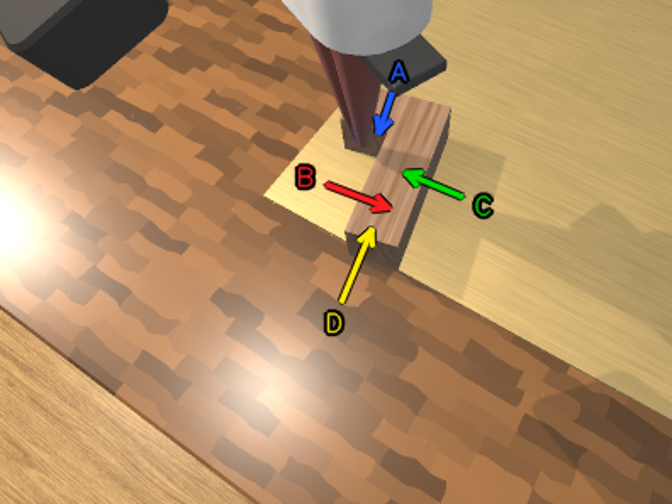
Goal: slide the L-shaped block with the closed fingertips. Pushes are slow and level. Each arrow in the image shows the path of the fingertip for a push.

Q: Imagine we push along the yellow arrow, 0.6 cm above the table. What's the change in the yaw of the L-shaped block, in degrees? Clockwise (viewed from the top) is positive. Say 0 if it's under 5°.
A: 0
